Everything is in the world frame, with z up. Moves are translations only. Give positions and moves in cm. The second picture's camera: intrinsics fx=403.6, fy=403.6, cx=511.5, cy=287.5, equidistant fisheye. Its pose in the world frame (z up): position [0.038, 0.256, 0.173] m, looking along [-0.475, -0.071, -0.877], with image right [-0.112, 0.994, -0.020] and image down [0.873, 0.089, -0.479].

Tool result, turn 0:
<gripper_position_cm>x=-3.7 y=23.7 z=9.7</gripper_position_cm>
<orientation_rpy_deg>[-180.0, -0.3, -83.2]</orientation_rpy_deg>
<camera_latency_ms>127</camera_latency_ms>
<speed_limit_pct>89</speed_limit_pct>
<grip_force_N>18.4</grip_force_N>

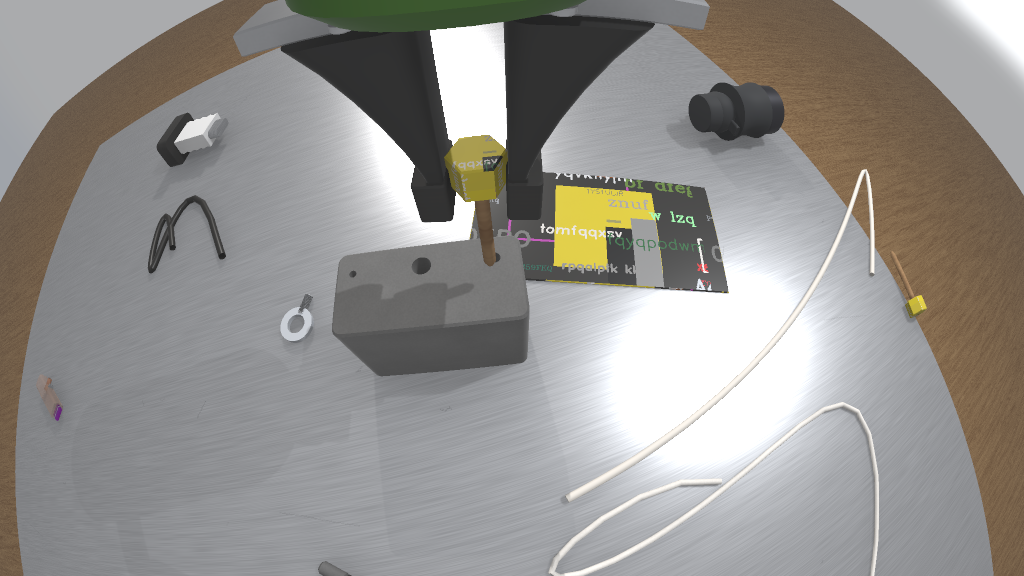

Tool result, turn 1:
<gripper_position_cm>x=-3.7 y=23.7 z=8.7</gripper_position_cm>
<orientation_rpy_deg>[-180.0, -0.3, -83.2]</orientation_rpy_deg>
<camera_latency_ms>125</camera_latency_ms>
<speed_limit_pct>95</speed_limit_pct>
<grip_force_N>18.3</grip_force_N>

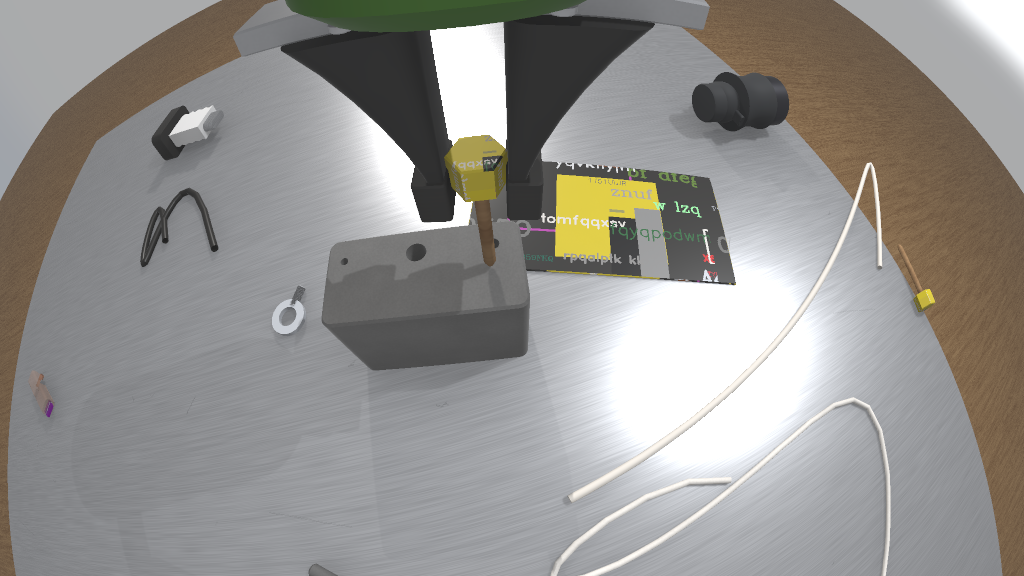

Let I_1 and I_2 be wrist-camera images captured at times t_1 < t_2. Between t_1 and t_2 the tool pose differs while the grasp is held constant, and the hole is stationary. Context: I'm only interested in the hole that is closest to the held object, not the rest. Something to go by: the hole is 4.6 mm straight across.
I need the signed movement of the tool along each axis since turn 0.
x=0.0 y=0.0 z=-1.0
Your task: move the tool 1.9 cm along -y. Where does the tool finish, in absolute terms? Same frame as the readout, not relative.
x=-3.7 y=21.8 z=8.7
